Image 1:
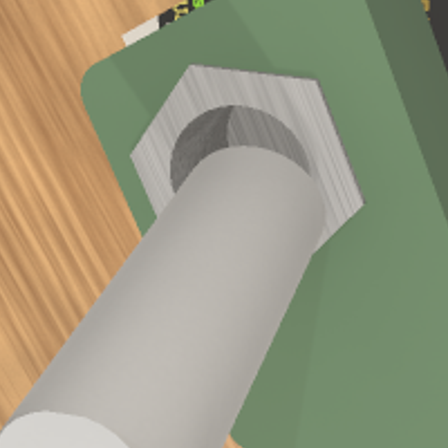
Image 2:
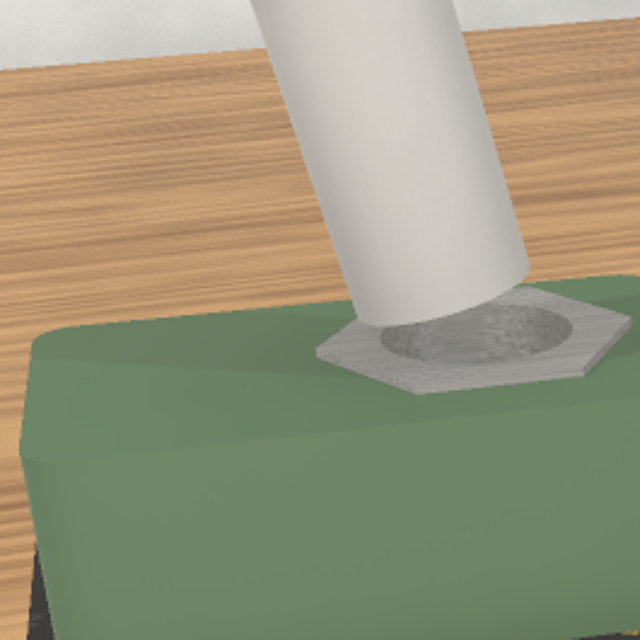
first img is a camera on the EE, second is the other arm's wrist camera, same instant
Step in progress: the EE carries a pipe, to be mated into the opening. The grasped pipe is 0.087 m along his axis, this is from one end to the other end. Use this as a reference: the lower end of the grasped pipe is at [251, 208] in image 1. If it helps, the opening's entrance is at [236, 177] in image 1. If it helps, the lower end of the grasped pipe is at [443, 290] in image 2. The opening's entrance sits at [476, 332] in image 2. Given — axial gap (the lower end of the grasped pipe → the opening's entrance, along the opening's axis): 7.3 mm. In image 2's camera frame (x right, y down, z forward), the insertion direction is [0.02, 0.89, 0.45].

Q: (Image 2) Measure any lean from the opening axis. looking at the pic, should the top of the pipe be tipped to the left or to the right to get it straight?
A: right
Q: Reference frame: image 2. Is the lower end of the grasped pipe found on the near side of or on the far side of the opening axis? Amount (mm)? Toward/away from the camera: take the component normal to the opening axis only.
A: 5 mm to the near side
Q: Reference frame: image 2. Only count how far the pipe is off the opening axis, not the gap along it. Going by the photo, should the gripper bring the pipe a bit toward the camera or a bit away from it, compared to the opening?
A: A bit away from the camera, 5 mm.
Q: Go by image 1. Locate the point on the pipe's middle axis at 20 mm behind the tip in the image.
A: [207, 282]
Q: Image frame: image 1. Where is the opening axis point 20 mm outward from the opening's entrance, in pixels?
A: [185, 218]
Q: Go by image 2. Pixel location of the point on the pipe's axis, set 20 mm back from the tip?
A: [395, 135]
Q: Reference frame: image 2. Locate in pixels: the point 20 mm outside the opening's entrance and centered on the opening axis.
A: [465, 179]
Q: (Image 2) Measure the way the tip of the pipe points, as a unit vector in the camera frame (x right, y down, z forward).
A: [0.23, 0.86, 0.45]
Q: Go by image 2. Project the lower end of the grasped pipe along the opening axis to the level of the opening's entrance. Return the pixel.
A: [448, 345]
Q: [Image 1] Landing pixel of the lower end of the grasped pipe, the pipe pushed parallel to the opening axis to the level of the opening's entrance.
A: [267, 193]
